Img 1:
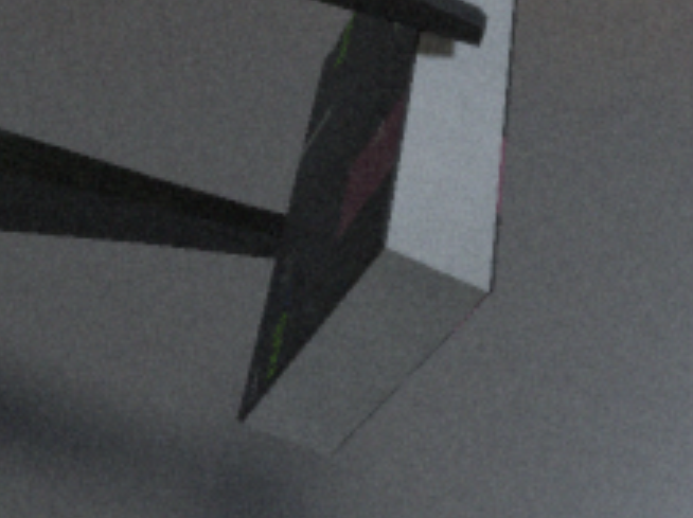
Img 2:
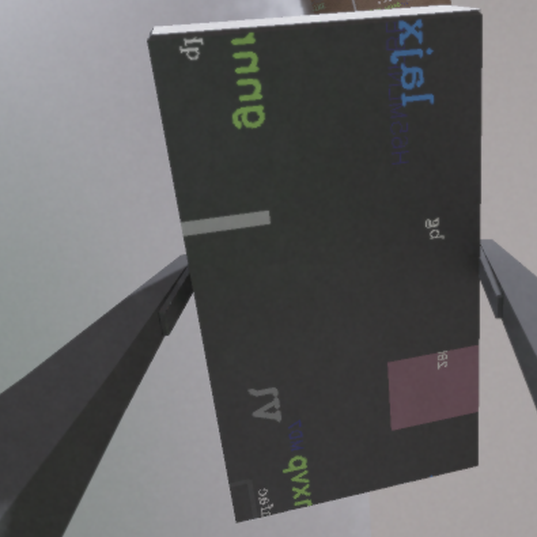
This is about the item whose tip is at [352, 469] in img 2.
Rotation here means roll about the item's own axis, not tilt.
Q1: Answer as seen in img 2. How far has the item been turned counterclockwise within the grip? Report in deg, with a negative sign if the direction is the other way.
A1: 14
